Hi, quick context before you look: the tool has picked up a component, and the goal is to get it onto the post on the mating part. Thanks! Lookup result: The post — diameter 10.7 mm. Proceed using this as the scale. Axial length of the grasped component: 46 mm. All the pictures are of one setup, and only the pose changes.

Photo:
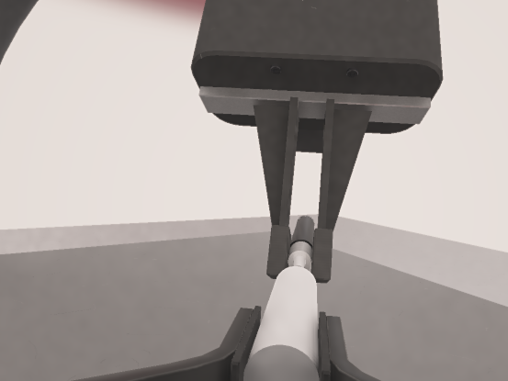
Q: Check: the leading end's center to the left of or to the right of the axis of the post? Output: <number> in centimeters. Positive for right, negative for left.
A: 0.00
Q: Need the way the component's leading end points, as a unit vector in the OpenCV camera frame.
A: [0.07, -0.12, 0.99]
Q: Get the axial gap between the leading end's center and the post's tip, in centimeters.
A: 1.76 cm

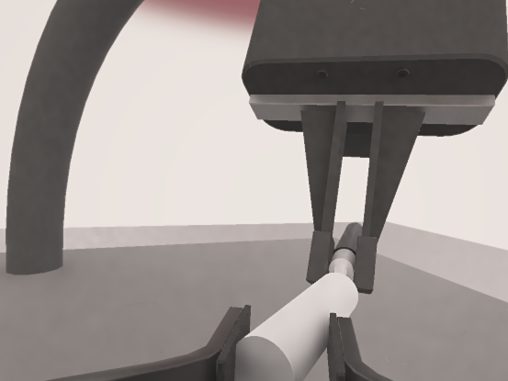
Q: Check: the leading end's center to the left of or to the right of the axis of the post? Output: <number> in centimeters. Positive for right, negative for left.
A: 0.13
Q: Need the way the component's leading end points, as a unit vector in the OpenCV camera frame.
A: [0.43, -0.07, 0.90]
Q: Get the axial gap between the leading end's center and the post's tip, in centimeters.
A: 1.64 cm

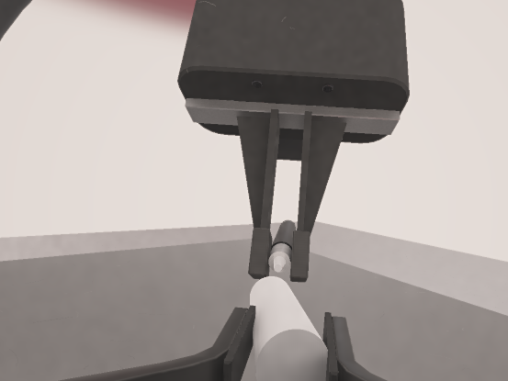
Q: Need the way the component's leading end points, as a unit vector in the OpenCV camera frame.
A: [-0.16, 0.01, 0.99]
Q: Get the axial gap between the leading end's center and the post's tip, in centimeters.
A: 2.73 cm

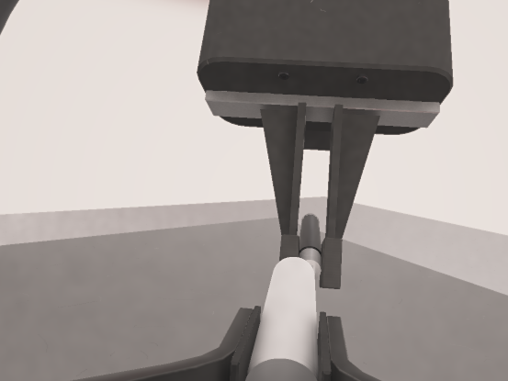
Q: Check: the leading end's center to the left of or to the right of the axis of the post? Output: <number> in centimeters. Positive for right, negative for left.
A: -0.56
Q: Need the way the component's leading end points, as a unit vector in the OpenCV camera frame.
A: [0.05, -0.24, 0.97]
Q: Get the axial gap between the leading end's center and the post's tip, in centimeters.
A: 1.95 cm

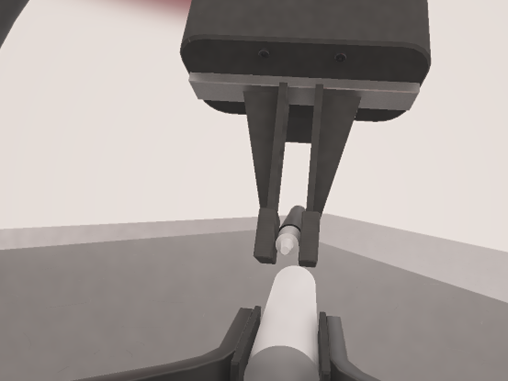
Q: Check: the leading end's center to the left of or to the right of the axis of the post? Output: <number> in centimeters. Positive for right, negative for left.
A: 0.64
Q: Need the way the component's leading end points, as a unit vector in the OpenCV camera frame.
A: [0.06, -0.12, 0.99]
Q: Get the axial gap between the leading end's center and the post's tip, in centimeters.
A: 1.83 cm

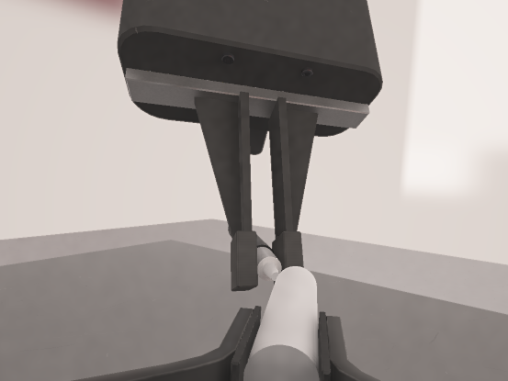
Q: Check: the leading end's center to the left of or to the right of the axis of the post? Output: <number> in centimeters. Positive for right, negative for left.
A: 0.40
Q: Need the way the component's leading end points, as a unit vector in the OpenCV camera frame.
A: [0.07, -0.12, 0.99]
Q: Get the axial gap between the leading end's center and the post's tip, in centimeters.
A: 1.05 cm

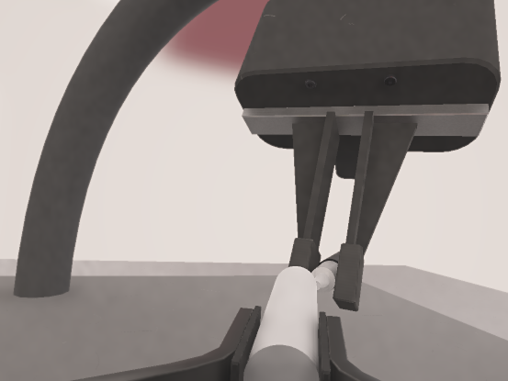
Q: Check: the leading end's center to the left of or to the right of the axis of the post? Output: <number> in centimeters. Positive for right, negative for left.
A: -0.55
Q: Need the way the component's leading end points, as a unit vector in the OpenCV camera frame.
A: [0.07, -0.12, 0.99]
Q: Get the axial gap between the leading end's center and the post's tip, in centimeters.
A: 0.53 cm

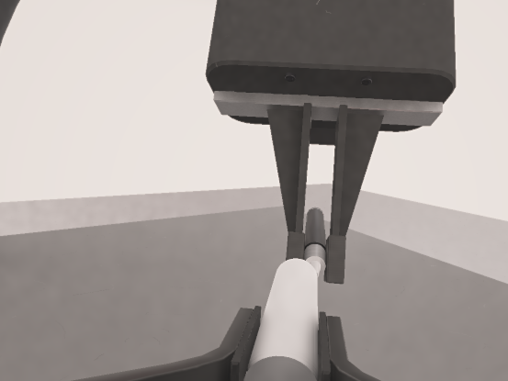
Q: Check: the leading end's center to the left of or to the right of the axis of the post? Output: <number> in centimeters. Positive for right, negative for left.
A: -0.66
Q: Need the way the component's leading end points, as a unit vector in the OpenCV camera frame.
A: [0.07, -0.22, 0.97]
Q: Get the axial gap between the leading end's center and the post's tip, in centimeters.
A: 2.65 cm
